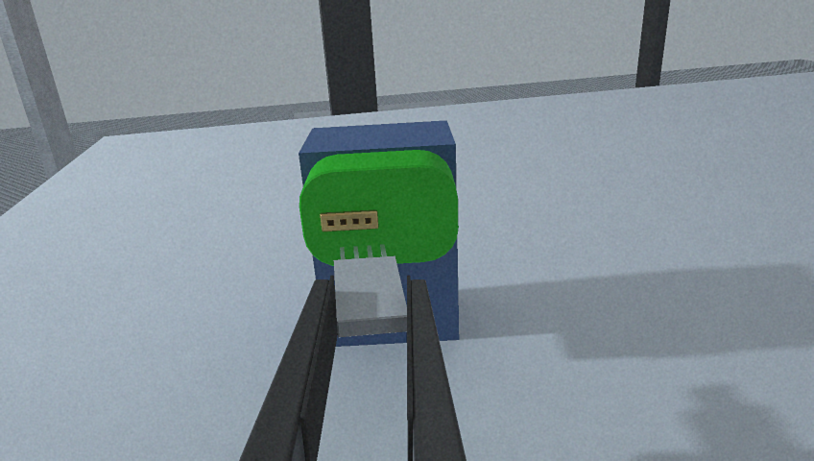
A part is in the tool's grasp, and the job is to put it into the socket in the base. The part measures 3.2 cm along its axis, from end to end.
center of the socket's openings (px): [349, 222]
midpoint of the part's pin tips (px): [362, 247]
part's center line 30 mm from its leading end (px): [372, 319]
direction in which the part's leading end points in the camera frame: [-0.14, -0.48, 0.87]
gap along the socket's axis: 12 mm
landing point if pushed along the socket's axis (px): [364, 228]
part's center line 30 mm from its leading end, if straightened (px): [354, 310]
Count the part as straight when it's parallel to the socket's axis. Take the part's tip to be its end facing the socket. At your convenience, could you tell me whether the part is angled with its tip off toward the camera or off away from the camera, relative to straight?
Toward
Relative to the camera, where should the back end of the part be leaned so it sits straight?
Toward the camera
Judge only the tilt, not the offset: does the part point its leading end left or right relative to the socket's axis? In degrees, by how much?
left, 7.8°
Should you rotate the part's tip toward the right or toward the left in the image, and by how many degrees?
Toward the right, 7.8°
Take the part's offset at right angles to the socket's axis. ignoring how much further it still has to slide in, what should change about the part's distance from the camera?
make it closer
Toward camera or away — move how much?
1 mm toward the camera.
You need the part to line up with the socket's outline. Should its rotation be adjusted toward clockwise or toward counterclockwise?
It should be adjusted toward counterclockwise.
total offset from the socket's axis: 5 mm
